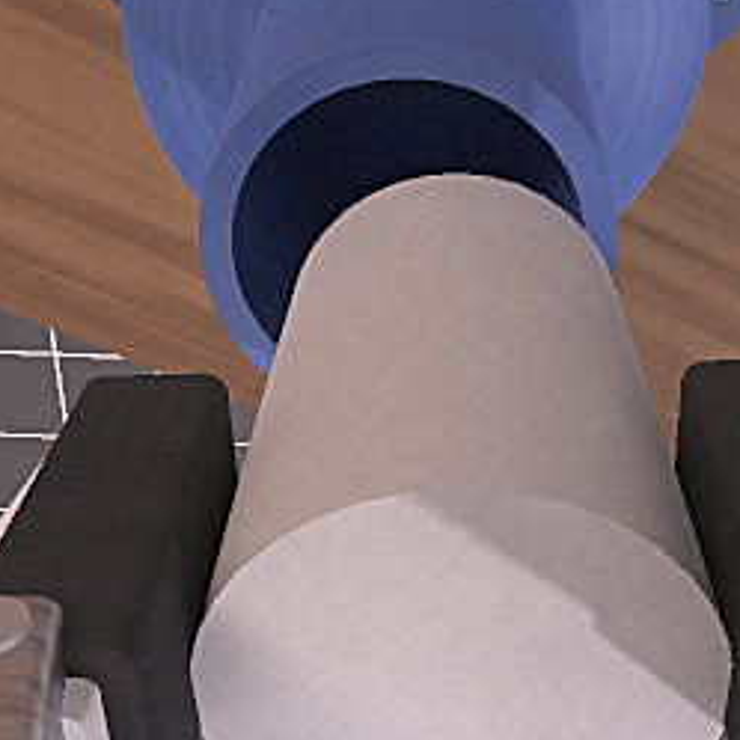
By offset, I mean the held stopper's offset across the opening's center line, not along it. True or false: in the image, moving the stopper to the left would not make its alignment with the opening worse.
True

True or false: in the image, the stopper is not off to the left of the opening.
True

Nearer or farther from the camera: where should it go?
nearer

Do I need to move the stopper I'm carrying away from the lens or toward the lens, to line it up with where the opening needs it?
I need to move it toward the lens.

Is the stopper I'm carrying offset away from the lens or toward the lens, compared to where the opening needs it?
It's offset away from the lens.
